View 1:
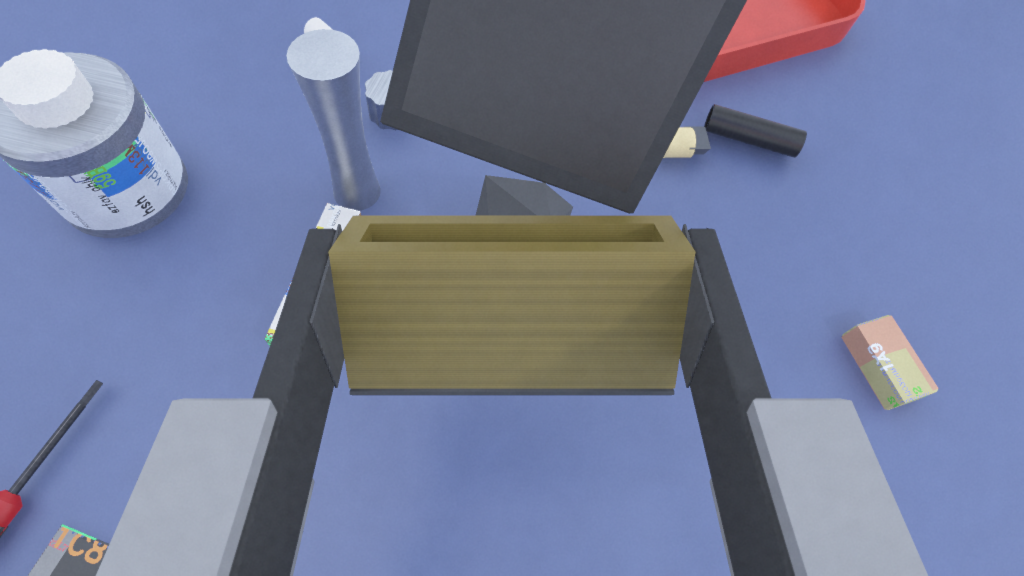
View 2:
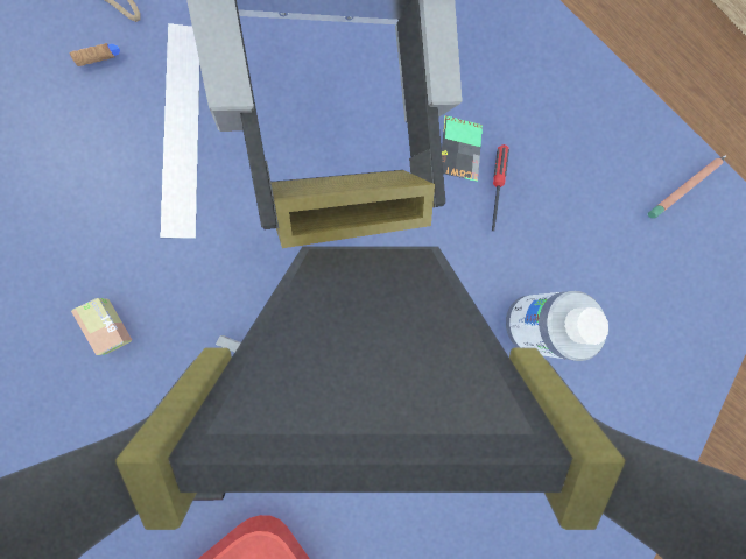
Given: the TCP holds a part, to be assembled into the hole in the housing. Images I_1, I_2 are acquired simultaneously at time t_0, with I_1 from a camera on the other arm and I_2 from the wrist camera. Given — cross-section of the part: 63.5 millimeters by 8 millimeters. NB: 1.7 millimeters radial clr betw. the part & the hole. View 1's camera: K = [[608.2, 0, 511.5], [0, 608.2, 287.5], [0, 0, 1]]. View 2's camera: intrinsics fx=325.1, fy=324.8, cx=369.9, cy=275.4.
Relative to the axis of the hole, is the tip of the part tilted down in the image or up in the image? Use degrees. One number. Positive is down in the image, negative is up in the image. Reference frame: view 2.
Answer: +7

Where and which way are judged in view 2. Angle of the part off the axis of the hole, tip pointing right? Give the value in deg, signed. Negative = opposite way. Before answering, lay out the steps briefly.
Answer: Tip at [370, 253]
50 mm back along its center line: [370, 302]
If it were straight, that would be at [420, 312]
The difference has a component of 47.4 px left
At about 2.76 px/mm, that's 47.4 / 2.76 = 17.2 mm
Its rear end leans asin(17.2 / 50) = 20° that way, so its tip points right
Answer: +20

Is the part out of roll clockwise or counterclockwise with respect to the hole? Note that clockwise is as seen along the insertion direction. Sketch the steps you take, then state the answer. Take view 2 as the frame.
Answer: Across its tip, its midline runs from [304, 253] to [436, 253]
Matched to the hole, that would run from [304, 255] to [436, 251]
So it's rolled about 2° clockwise
Answer: clockwise

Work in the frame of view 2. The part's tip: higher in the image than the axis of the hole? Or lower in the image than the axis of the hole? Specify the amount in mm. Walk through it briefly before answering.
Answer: Tip at [370, 253], hole at [361, 215]
Gap along the axis ≈ 11.3 mm
Pushed straight in, it lands at [362, 244]
Its miss has a component of 29.5 px down in the image
Scale that way ≈ 1.91 px/mm
Offset = 29.5 / 1.91 = 15.4 mm
Answer: 15.4 mm lower
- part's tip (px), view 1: [510, 165]
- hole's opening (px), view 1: [512, 232]
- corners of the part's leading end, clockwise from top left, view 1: [389, 115], [626, 202], [629, 213], [382, 124]
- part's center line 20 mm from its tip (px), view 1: [541, 86]
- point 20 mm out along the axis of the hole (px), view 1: [512, 144]
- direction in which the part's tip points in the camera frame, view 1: [-0.34, 0.77, 0.53]
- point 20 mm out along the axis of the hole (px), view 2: [376, 229]
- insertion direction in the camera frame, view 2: [-0.35, -0.46, 0.81]
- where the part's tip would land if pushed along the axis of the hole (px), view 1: [510, 209]

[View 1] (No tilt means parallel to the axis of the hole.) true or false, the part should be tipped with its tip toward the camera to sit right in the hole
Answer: true

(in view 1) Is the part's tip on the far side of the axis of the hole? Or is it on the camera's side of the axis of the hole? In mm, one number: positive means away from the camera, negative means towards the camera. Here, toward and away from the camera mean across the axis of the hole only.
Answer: +15.4
